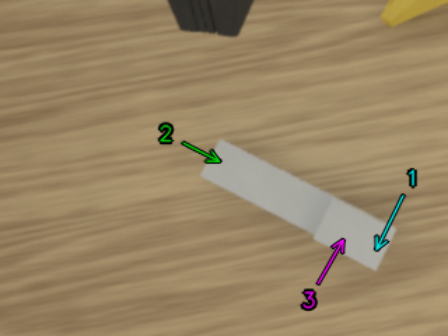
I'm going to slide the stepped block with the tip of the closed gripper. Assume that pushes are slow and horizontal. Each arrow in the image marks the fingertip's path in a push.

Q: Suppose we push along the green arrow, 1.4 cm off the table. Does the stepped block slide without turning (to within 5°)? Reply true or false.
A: true
